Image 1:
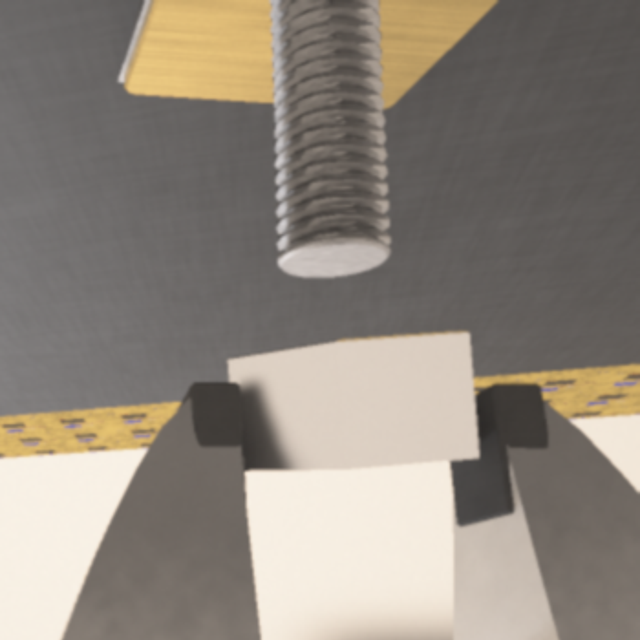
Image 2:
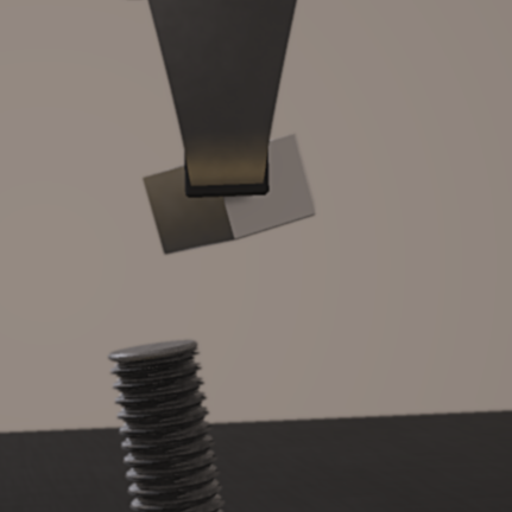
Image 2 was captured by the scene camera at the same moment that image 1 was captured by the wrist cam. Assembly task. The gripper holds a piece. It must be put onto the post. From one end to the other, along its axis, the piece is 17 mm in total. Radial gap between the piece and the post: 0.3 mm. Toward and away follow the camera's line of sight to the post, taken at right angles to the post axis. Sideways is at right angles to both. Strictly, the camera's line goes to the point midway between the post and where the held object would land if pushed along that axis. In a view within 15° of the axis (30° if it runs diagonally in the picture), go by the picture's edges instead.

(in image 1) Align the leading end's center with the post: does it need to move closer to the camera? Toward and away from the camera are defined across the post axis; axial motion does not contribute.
No

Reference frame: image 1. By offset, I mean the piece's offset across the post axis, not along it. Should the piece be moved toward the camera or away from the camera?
away from the camera

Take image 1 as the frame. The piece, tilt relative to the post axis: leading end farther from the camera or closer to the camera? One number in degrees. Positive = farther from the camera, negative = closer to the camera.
-7.8

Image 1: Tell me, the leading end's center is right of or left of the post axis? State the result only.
Right

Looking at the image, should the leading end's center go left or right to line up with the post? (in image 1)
Left

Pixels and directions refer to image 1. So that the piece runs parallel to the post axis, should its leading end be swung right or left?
Right

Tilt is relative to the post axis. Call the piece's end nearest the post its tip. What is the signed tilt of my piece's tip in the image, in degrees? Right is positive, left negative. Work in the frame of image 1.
-2.3°

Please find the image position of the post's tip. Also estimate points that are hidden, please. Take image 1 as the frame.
(333, 261)

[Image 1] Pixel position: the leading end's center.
(345, 349)

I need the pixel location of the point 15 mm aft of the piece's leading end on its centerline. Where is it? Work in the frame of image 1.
(353, 447)

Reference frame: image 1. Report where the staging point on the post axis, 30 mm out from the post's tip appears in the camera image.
(339, 424)

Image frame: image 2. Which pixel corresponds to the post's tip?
(152, 346)

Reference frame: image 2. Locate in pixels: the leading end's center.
(241, 231)

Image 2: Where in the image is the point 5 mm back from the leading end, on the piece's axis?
(235, 208)

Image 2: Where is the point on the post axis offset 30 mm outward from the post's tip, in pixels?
(130, 207)

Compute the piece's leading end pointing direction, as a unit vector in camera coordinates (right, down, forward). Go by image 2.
[0.28, 0.96, 0.06]

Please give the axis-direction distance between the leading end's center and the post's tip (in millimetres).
21.4 mm

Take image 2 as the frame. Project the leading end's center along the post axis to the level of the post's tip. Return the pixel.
(257, 329)

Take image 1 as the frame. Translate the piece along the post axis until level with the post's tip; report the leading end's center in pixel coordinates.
(340, 213)
